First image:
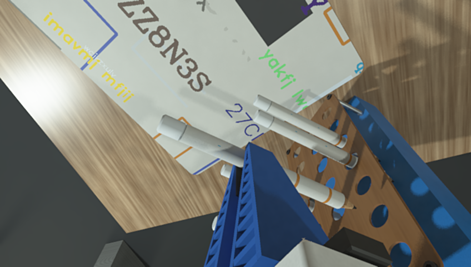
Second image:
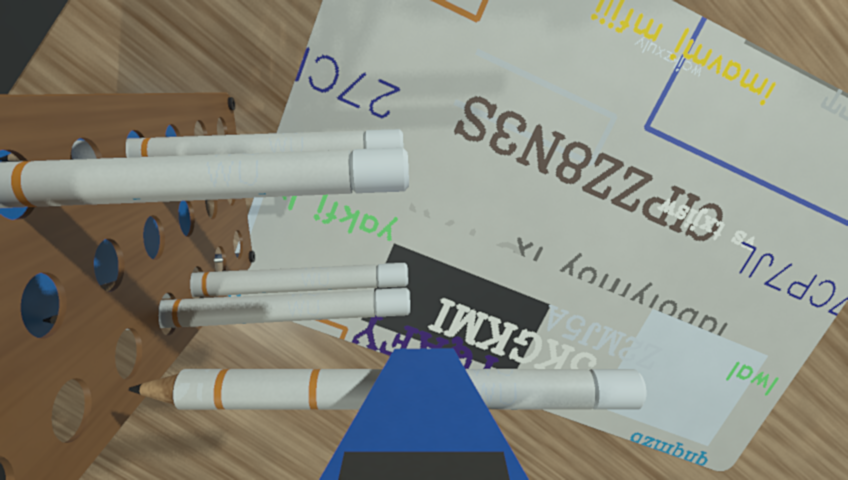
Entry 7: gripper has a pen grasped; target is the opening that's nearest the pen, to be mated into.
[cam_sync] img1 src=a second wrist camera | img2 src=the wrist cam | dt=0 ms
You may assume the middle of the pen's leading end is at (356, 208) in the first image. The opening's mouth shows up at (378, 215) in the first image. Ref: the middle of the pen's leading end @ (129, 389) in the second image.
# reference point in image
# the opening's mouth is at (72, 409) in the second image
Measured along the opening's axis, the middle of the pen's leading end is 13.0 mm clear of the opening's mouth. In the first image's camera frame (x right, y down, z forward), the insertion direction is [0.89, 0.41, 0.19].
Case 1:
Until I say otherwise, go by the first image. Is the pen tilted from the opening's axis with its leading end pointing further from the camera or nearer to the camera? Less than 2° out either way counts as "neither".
Further
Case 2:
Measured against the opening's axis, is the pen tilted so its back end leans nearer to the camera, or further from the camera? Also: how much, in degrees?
Nearer, 3.8°
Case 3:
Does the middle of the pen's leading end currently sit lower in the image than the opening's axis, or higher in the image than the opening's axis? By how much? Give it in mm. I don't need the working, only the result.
Lower, 1.6 mm
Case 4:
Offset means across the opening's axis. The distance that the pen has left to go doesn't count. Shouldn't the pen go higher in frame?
Yes
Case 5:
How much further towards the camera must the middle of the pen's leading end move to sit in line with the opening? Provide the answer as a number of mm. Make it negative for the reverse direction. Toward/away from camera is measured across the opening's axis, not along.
3.8
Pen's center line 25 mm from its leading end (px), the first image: (323, 193)
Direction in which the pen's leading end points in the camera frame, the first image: [0.88, 0.40, 0.25]
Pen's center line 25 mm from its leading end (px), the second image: (230, 389)
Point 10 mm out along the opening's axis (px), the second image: (114, 407)
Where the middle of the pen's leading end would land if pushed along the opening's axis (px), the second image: (75, 392)
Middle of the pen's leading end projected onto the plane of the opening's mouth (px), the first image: (373, 215)
